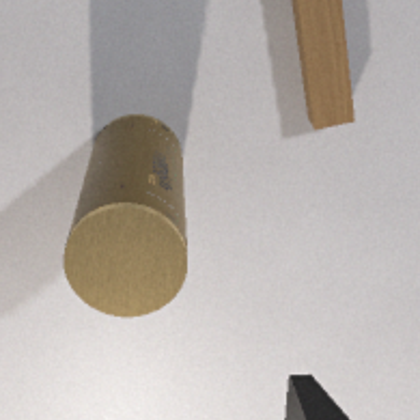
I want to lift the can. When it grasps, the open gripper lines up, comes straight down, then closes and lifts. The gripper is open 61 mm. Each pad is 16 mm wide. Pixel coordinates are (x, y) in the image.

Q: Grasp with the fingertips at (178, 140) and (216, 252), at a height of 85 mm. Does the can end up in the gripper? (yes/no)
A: no
